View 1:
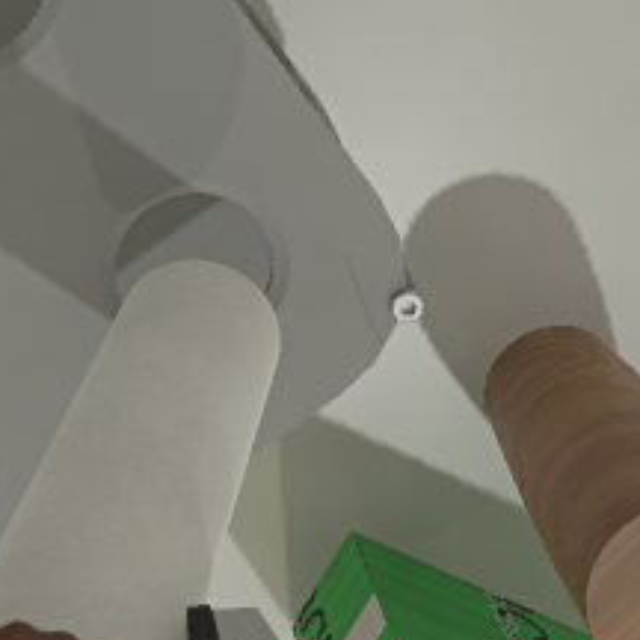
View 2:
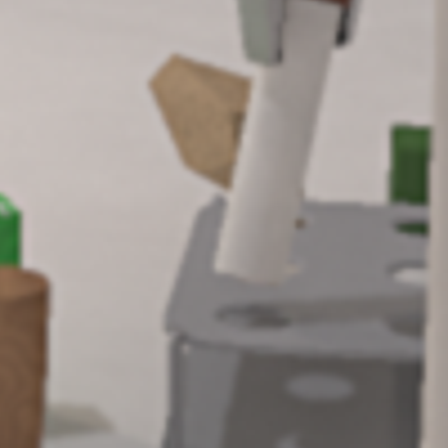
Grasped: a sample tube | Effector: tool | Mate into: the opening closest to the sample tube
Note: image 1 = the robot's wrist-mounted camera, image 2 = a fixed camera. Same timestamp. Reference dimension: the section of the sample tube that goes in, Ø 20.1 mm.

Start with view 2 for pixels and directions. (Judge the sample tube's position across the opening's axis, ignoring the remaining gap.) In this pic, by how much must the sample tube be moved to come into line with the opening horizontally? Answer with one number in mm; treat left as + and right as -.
-2.6 mm
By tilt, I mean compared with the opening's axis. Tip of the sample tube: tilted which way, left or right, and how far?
10° to the left
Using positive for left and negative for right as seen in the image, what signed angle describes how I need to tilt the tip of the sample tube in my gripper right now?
-10°
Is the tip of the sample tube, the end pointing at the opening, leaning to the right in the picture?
No
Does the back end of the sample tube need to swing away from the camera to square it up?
No
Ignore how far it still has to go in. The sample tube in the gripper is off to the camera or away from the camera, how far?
Away from the camera, 2.8 mm.
